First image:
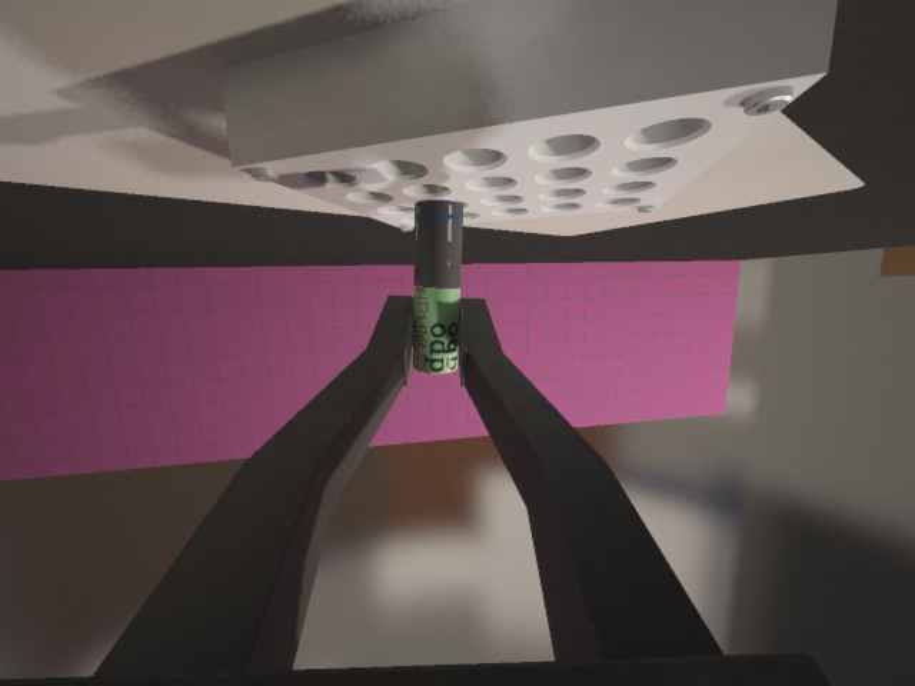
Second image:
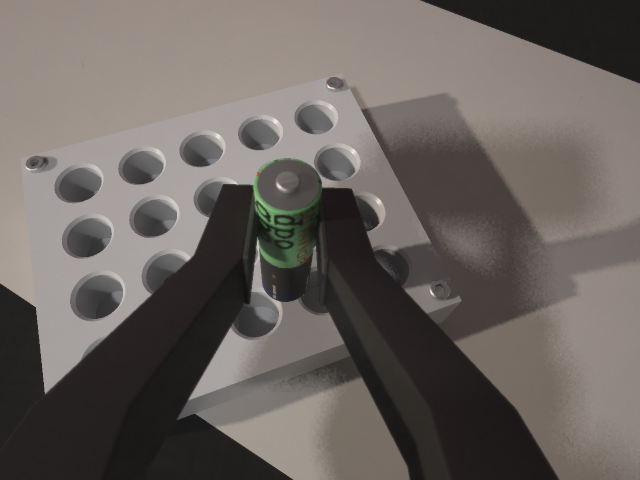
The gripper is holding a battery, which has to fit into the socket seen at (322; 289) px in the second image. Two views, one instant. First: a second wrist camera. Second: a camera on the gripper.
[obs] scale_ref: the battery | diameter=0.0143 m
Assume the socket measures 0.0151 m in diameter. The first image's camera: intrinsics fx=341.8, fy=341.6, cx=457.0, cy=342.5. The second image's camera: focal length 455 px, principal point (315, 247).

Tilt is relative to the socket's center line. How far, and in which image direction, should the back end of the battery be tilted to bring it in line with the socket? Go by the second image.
4° to the left

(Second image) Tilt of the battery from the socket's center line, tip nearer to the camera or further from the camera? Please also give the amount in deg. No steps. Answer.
2° nearer

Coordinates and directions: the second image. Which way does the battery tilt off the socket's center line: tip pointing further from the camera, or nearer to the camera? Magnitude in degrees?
2° nearer

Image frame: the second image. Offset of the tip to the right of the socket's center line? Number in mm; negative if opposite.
-11.5
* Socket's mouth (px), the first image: (398, 171)
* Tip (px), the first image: (439, 204)
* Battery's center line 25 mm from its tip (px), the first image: (437, 289)
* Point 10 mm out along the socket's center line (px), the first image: (400, 207)
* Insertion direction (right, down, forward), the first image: [-0.02, -0.99, -0.16]
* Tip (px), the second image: (285, 280)
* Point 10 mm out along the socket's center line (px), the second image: (323, 278)
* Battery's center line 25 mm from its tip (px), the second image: (286, 241)
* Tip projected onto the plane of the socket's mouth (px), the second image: (287, 291)
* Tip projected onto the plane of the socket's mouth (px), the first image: (438, 170)
